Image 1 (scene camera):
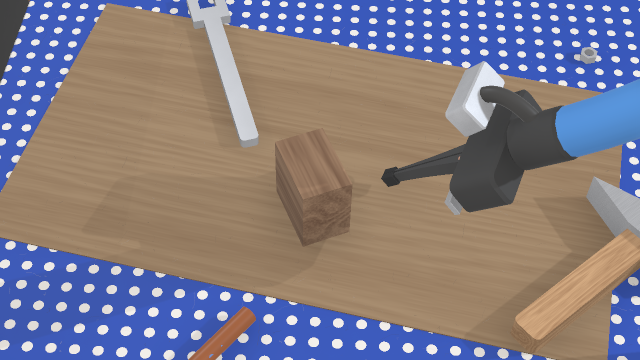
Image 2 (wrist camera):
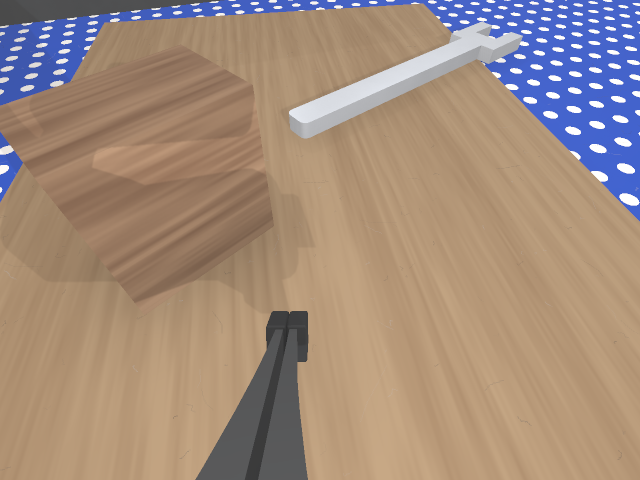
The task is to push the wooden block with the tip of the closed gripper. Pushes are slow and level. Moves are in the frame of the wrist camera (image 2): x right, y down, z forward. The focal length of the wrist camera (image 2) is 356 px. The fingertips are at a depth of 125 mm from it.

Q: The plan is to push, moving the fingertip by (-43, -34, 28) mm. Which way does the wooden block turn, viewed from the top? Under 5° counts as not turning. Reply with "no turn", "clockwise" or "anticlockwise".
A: no turn
